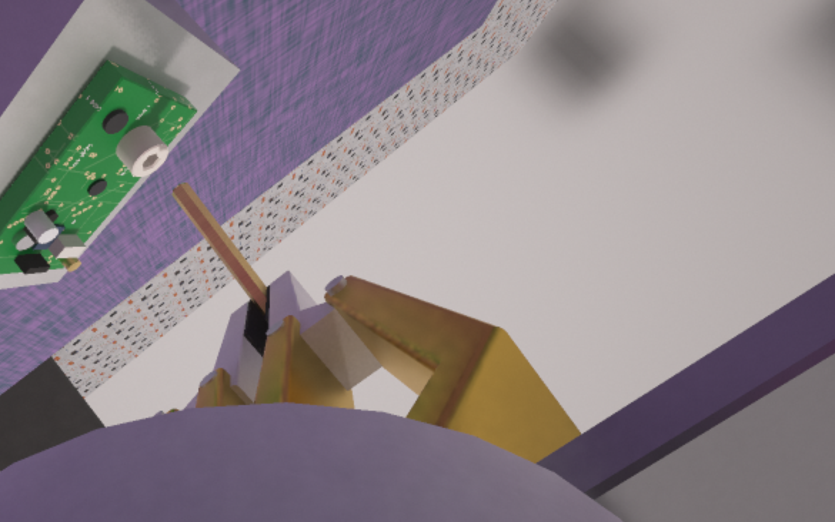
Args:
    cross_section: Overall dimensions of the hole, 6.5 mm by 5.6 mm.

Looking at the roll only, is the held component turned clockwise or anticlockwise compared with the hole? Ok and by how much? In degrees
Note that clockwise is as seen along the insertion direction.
Unclear from this view: probably between 13° clockwise and 21° anticlockwise. I'd look again from closer, or from another side.
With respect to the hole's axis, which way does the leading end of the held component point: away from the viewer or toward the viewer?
toward
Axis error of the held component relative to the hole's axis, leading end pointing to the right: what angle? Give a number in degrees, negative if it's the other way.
+4
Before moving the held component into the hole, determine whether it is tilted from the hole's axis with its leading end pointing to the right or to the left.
right
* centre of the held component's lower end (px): x=178, y=187
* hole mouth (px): x=151, y=161
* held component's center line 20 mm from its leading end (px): x=218, y=240
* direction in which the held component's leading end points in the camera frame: [-0.60, -0.79, 0.06]
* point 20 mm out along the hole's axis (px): x=192, y=209
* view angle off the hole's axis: 64°
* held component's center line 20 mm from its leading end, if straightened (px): x=220, y=236
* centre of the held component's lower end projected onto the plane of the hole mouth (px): x=154, y=160
